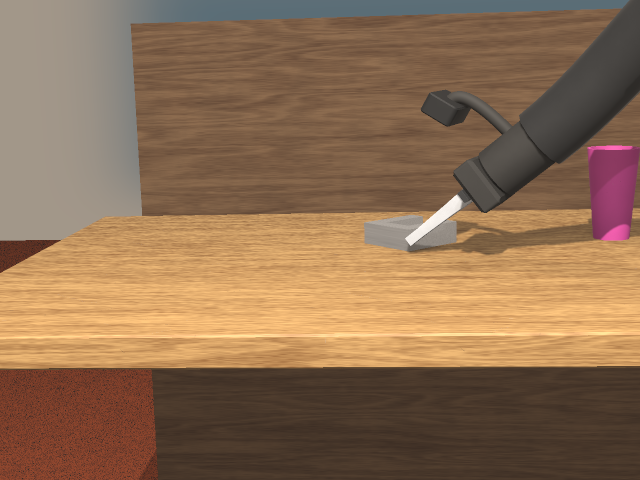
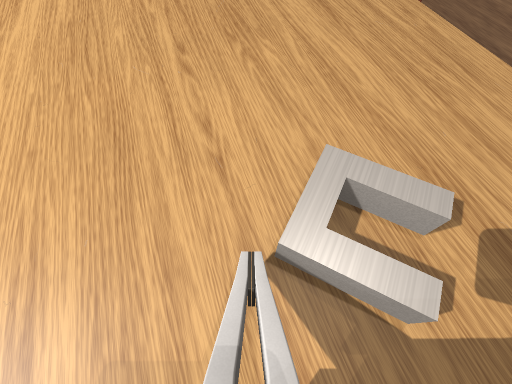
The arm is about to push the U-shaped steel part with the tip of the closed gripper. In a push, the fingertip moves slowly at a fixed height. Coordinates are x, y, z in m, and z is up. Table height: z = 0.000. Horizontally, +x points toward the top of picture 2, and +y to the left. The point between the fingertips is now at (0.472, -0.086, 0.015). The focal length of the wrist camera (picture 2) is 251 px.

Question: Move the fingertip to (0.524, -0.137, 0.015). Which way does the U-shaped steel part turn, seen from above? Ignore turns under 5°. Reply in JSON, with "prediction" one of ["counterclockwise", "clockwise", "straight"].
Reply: {"prediction": "clockwise"}

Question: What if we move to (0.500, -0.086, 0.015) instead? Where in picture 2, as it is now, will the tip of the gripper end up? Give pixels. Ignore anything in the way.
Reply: (251, 213)

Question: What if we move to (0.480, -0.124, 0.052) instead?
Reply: (336, 219)

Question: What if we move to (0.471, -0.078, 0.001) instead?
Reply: (238, 267)

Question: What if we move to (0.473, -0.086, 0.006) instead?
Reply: (251, 261)

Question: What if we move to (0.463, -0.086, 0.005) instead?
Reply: (251, 279)
